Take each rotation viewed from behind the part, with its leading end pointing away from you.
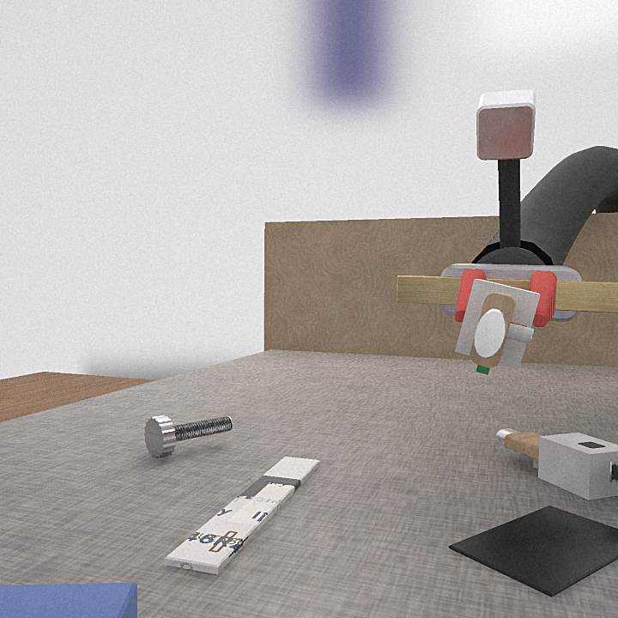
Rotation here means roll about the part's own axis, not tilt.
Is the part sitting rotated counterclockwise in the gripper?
yes
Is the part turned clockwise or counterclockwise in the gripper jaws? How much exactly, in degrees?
12° counterclockwise
